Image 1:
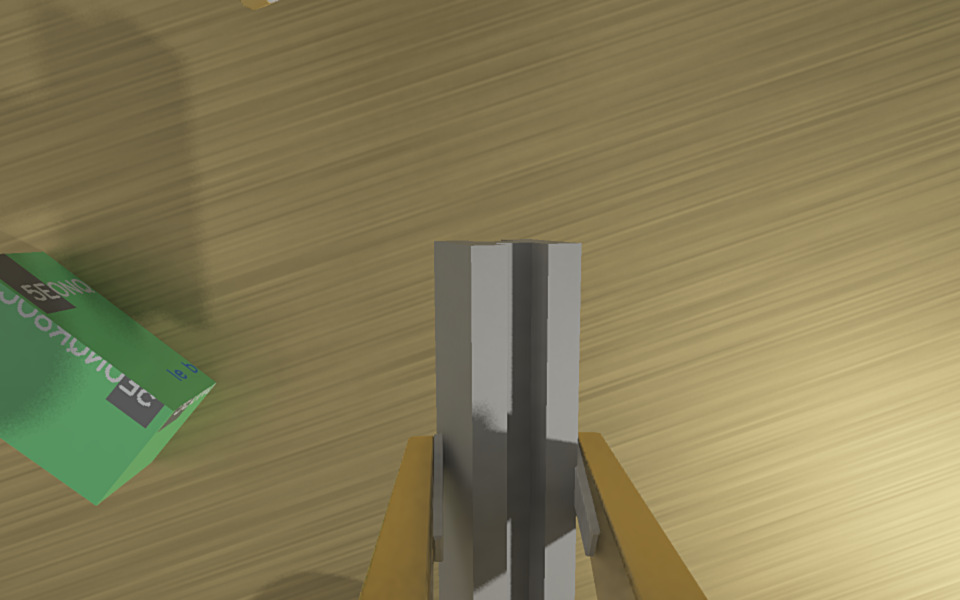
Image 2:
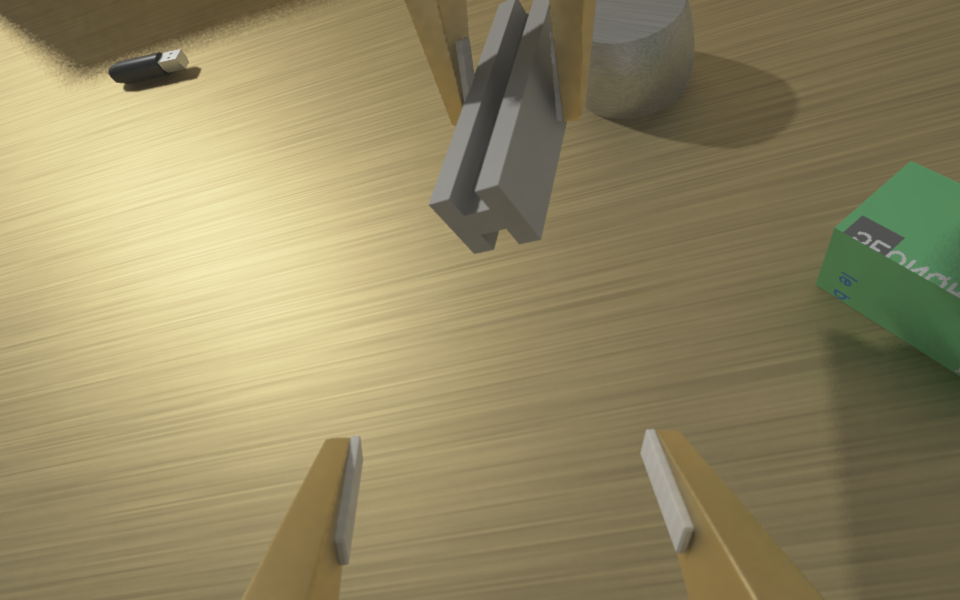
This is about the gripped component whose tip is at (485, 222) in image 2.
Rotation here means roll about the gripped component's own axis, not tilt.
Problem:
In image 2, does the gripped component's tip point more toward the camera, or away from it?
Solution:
Toward

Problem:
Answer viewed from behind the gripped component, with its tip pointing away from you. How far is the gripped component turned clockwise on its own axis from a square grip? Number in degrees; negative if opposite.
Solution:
18
